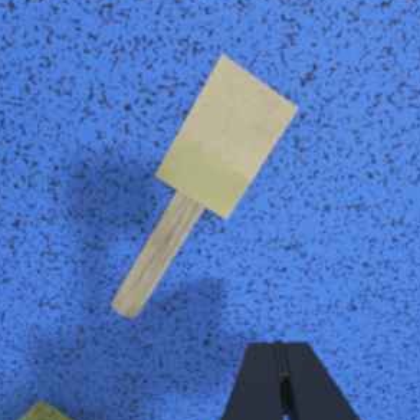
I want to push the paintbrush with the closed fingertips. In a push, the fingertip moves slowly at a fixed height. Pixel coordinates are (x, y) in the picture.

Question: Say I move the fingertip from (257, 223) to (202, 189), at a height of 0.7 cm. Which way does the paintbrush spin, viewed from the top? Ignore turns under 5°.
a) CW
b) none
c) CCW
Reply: b
